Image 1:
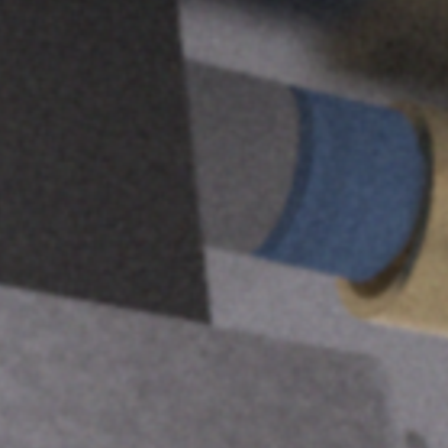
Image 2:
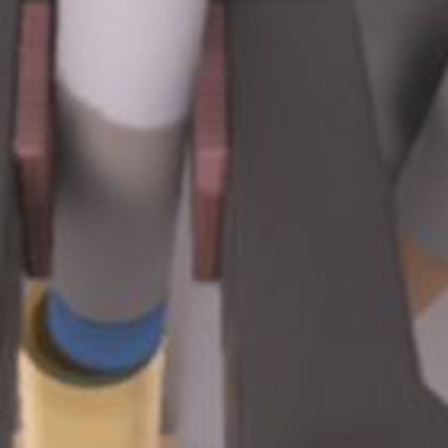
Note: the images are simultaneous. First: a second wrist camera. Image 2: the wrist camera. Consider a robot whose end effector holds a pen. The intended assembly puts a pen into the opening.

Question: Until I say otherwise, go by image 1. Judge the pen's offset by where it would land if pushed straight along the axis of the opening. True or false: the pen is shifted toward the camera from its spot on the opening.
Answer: True
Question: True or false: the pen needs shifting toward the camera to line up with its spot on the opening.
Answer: False
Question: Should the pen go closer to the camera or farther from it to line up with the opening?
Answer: Farther
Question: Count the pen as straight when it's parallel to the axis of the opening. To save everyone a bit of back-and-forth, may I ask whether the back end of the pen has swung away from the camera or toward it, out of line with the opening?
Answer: Toward
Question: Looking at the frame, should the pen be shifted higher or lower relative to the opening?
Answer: Lower
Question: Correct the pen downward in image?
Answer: Yes
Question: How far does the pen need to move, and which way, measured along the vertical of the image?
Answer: 0.7 mm toward the bottom
